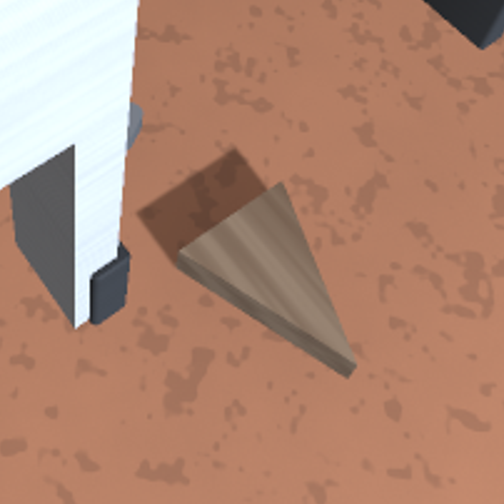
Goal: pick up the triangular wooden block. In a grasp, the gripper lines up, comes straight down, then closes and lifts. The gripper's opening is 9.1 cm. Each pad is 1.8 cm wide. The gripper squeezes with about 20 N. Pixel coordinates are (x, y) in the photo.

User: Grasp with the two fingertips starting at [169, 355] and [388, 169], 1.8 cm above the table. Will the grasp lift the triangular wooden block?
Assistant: No.
